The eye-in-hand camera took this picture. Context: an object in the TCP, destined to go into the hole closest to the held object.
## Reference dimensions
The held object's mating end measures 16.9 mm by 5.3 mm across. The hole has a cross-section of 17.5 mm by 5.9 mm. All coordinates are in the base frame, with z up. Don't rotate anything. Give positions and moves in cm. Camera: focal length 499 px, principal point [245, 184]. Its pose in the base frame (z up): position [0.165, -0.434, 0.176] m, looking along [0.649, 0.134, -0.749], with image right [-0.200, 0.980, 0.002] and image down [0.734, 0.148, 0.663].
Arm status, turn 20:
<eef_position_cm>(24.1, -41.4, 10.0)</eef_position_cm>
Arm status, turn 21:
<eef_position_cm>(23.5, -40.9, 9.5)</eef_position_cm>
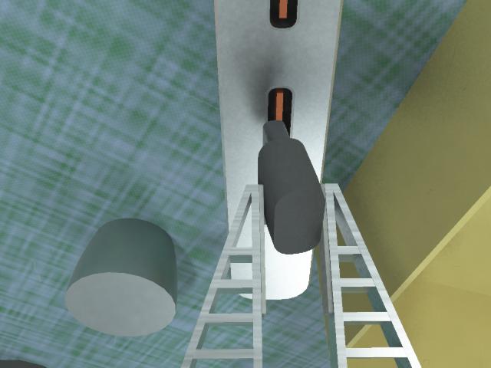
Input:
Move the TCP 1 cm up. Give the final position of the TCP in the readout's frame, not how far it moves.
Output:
(23.5, -40.9, 10.5)
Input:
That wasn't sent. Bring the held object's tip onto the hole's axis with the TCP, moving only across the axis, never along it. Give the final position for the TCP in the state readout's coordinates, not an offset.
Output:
(23.1, -40.8, 9.5)
